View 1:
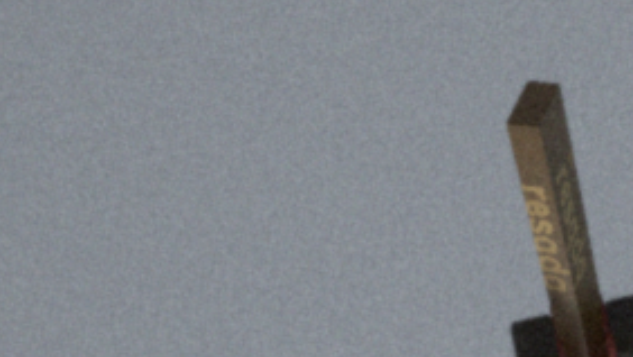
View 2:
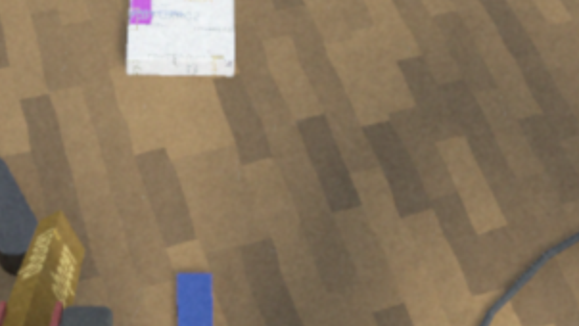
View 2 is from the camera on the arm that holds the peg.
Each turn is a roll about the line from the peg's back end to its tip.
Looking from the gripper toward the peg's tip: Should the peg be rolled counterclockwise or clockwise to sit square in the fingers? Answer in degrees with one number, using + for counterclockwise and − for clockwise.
-28
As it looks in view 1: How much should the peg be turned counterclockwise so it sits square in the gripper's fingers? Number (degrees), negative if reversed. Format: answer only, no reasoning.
28
